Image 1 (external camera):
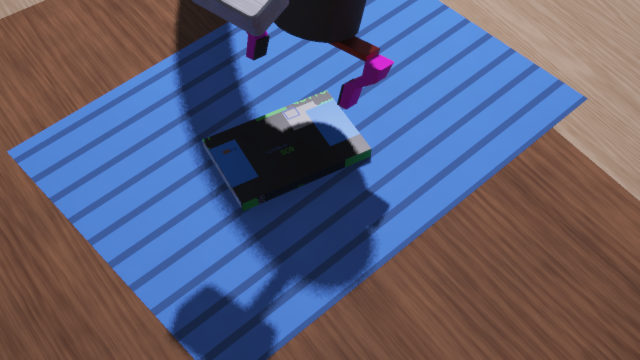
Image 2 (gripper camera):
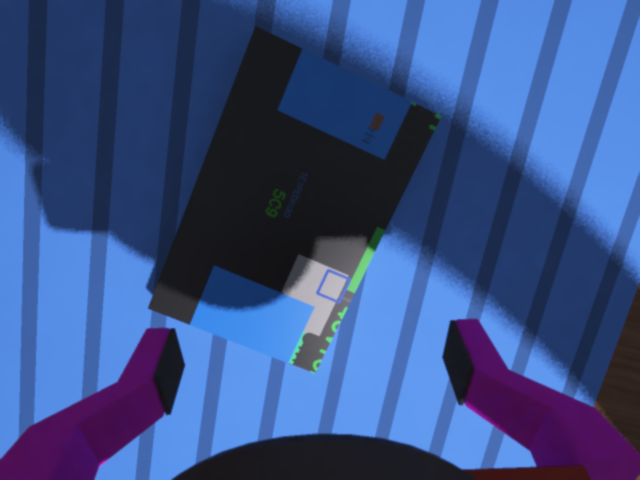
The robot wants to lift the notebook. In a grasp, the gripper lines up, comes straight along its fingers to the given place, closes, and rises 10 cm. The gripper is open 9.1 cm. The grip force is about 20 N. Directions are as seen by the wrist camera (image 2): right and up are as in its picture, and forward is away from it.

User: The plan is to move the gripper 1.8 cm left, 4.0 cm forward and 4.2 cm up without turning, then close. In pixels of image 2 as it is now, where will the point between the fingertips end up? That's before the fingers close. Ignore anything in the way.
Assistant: (274, 223)

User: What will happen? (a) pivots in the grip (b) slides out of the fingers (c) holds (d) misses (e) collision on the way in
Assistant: e
